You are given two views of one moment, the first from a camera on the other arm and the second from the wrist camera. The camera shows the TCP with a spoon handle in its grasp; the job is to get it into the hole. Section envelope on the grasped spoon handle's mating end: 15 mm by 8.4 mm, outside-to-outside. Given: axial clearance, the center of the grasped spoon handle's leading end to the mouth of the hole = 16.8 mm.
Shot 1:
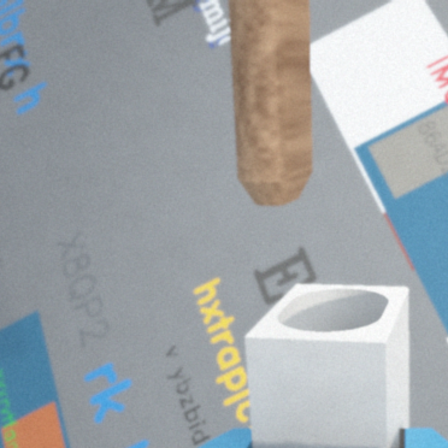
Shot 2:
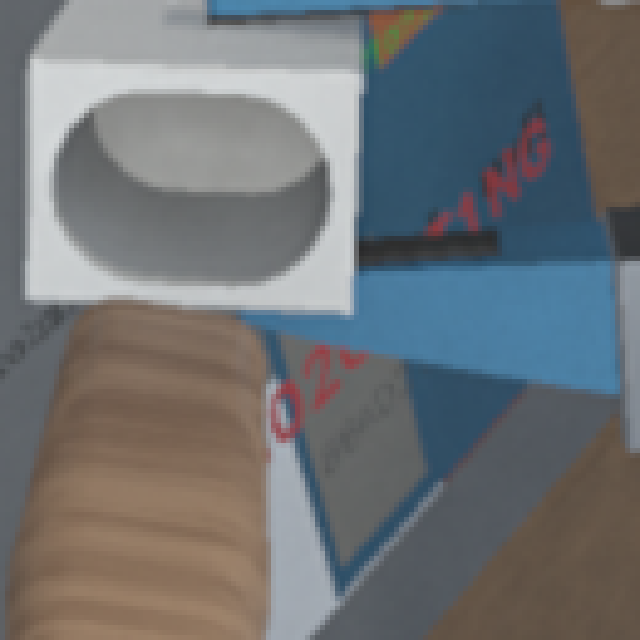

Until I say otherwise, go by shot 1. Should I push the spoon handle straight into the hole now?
Not yet. Swing the spoon handle's tail end 3 deg away from the camera, pivoting on its leading end. Roll it 8 deg counterclockwise, as seen from its tail end. Move the spoon handle 0.81 cm right and 0.28 cm toward the camera. Then guide it straight in.
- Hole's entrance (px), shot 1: [334, 308]
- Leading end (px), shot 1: [277, 200]
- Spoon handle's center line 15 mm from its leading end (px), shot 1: [273, 98]
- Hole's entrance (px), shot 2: [191, 189]
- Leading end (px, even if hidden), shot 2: [166, 346]
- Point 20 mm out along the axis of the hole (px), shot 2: [174, 247]
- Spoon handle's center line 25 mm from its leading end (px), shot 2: [156, 435]
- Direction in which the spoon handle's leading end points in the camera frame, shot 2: [-0.04, -0.21, 0.98]
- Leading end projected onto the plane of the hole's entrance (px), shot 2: [181, 291]
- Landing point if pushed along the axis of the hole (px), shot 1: [283, 305]

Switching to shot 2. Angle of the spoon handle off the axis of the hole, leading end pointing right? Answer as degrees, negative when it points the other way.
-3

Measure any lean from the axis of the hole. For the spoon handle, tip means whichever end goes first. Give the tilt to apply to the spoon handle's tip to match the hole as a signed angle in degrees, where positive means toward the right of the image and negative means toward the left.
+3°
